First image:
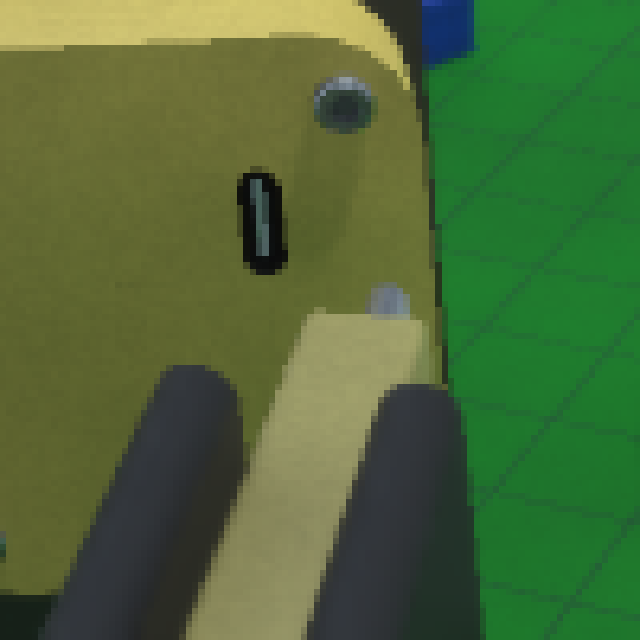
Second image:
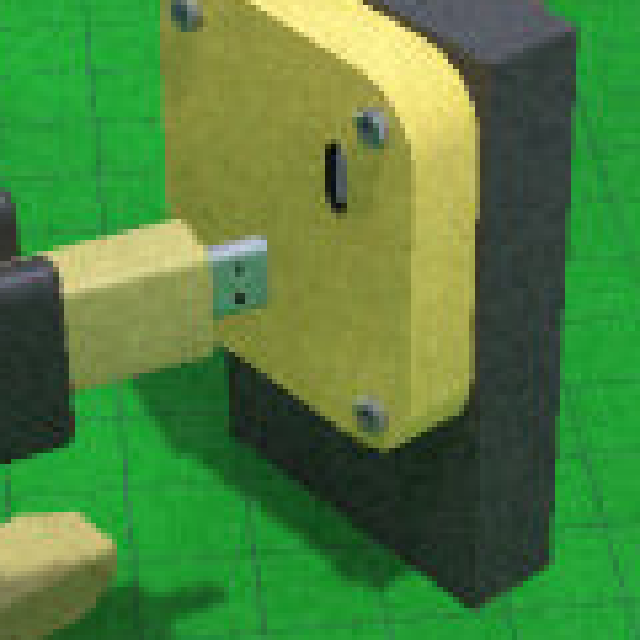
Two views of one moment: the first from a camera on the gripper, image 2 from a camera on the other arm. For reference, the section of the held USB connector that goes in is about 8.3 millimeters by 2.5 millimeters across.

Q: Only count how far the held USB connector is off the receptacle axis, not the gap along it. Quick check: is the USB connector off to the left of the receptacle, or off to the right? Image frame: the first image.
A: It's off to the right.
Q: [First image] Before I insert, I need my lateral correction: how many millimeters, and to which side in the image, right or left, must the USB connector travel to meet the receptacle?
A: 7.3 mm, left
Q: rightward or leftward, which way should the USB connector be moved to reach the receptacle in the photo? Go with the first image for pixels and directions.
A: leftward
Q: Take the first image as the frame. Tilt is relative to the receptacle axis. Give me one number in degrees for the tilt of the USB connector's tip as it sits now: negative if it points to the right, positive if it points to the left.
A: -17°
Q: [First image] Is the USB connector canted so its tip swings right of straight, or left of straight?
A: Right
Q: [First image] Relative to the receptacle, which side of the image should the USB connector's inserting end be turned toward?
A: Left
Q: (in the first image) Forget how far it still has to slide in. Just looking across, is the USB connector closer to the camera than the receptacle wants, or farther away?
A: farther away
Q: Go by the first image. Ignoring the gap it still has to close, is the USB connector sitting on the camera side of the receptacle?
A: No
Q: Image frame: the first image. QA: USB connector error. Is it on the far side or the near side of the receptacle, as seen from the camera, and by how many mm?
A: Far side, 1.4 mm
